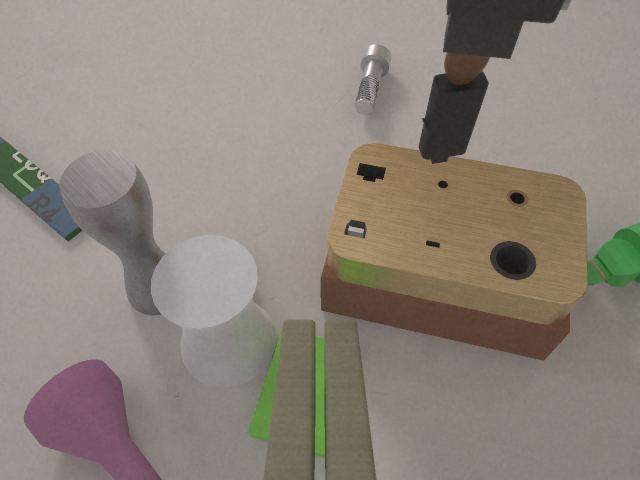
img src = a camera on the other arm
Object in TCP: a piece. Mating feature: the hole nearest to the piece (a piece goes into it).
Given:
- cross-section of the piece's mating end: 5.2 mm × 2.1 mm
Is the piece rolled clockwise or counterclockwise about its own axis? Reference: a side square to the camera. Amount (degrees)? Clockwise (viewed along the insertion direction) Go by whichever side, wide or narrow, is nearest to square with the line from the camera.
29 deg counterclockwise

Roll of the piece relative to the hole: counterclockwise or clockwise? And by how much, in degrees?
25 deg counterclockwise

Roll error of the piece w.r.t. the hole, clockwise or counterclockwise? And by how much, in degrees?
25 deg counterclockwise

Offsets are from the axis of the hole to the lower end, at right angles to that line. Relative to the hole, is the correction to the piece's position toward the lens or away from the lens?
Away from the lens

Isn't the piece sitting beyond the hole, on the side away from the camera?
No

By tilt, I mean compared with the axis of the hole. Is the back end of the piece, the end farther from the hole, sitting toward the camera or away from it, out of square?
Toward the camera

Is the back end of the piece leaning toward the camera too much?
Yes
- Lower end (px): (438, 160)
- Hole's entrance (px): (432, 244)
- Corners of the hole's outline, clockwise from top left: (426, 240), (440, 243), (439, 247), (425, 245)
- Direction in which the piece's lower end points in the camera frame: [0.01, 0.52, 0.86]
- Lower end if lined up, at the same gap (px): (459, 155)
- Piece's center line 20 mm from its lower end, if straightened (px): (450, 115)
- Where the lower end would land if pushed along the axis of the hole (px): (416, 248)
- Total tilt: 2 deg
